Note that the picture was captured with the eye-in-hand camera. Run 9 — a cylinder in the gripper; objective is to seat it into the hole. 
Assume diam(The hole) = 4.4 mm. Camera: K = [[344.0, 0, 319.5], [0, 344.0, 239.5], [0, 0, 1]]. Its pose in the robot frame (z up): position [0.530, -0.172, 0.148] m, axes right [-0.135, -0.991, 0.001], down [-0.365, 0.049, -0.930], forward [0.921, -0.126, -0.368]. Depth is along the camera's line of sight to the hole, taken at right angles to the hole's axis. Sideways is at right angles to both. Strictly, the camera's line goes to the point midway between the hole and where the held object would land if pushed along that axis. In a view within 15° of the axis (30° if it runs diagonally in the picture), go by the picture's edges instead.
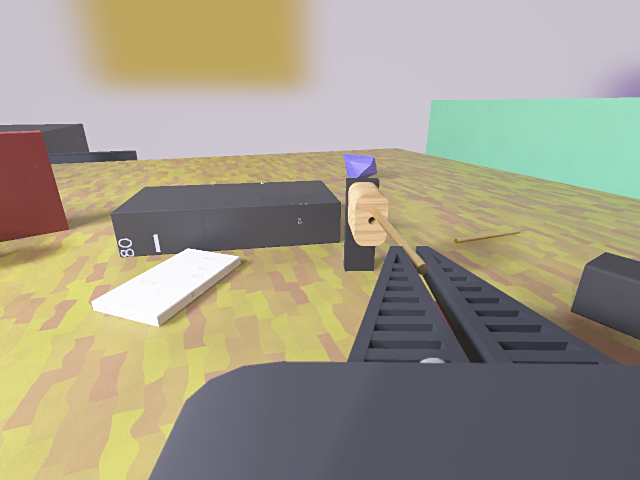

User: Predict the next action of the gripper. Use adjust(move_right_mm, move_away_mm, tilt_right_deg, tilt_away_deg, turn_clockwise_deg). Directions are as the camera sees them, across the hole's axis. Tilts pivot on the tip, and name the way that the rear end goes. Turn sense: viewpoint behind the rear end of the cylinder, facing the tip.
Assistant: adjust(-3.5, 6.4, -3, -2, 0)
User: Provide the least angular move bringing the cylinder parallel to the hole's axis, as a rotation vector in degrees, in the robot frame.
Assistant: [0, 0, -4]
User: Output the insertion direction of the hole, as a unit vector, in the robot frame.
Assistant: [1.00, -0.10, 0.00]
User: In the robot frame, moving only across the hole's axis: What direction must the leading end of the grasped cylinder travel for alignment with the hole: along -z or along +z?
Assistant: -z
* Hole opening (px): [372, 220]
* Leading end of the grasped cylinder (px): [374, 211]
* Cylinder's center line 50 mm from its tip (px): [405, 248]
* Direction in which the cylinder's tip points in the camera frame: [-0.10, -0.37, 0.92]
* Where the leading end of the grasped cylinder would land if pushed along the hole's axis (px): [372, 208]
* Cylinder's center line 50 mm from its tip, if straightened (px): [397, 248]
